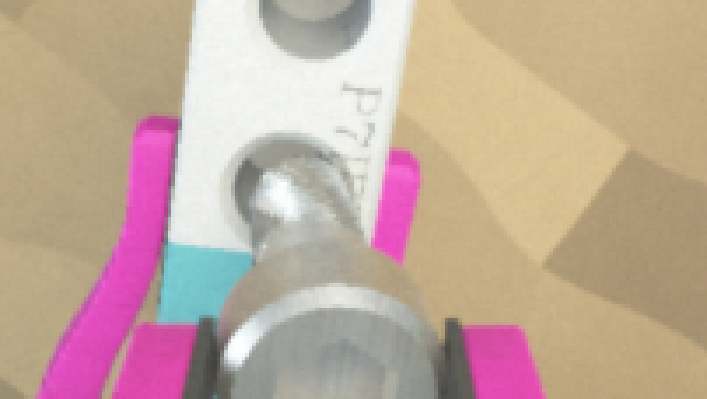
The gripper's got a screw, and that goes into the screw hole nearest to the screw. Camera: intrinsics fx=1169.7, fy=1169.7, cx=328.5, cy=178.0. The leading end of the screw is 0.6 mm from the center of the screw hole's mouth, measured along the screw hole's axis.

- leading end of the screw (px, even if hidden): x=301, y=203
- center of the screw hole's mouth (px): x=286, y=195
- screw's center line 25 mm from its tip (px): x=312, y=271
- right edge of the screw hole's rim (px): x=341, y=195
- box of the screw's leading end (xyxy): [253, 157, 349, 247]
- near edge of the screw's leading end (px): x=302, y=157
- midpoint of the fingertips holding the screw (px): x=329, y=348
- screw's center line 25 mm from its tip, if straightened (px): x=301, y=272
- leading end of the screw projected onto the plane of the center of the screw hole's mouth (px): x=301, y=201
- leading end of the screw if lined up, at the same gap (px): x=286, y=196
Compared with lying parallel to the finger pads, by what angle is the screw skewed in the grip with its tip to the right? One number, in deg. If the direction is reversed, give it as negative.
-5
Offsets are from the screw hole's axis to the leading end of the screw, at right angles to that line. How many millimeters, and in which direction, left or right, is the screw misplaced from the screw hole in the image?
2.2 mm, right
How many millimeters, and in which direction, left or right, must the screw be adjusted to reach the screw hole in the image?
2.2 mm, left
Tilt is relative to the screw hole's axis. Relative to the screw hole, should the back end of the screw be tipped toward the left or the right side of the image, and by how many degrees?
Toward the left side, 3 degrees
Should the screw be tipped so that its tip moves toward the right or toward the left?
Its tip should move toward the right.
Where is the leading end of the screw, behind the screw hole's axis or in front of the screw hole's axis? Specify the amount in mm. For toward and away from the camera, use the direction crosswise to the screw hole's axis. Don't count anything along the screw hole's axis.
1.0 mm behind
